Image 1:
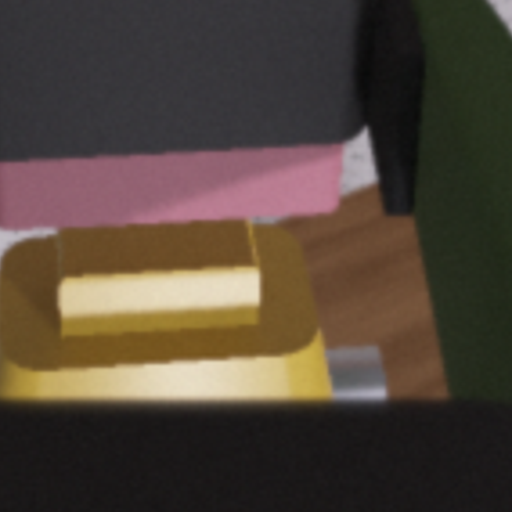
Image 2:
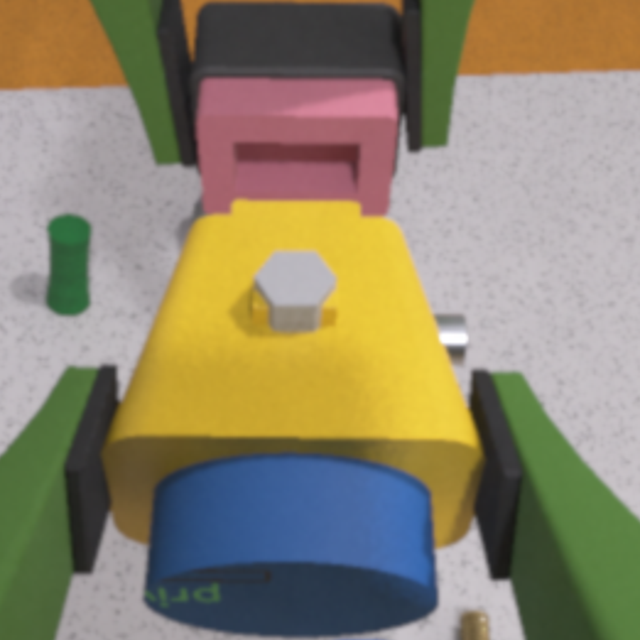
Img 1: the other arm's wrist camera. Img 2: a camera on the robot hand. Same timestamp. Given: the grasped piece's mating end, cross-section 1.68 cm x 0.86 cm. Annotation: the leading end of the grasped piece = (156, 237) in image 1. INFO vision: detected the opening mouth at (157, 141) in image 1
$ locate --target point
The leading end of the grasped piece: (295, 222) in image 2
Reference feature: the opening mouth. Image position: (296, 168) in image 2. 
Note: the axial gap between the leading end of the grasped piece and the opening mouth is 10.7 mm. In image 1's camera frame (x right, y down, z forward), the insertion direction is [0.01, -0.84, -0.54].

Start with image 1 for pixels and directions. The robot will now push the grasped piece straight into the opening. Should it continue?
Yes. It's lined up and straight, so push it straight in.

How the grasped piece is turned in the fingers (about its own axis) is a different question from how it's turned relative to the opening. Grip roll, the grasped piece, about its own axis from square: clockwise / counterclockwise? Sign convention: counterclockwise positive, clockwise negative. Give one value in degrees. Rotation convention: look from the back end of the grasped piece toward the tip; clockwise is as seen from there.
0.0

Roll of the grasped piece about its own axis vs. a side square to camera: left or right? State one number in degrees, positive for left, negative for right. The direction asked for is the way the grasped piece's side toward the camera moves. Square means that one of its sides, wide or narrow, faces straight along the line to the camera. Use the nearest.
-5.6
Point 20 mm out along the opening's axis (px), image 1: (155, 315)
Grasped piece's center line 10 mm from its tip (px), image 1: (155, 320)
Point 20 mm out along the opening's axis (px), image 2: (295, 274)
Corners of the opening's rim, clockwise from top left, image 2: (232, 142), (361, 143), (357, 193), (235, 192)
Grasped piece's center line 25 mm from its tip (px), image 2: (293, 370)
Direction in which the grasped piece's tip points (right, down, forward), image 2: [0.02, -0.79, 0.61]
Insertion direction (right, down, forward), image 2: [0.02, -0.79, 0.61]
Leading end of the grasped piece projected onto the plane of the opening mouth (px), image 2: (296, 168)
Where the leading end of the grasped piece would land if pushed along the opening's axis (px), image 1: (157, 141)
